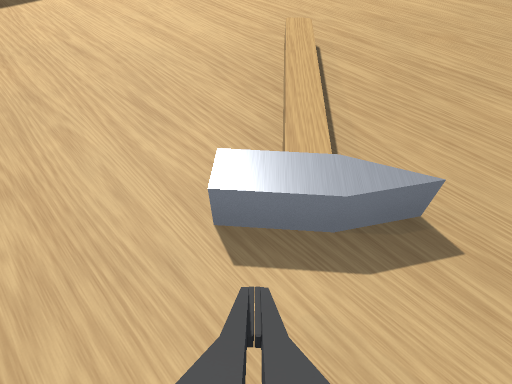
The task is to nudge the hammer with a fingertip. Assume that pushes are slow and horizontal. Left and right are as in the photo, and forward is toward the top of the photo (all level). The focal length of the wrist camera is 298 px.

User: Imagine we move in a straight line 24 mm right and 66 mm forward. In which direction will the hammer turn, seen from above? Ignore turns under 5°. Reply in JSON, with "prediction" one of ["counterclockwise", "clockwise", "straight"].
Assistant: {"prediction": "straight"}

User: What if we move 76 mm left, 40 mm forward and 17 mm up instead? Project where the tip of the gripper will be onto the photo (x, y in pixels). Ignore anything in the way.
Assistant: (69, 178)

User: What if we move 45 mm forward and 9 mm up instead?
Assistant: (255, 184)

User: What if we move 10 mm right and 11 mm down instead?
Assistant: (280, 303)
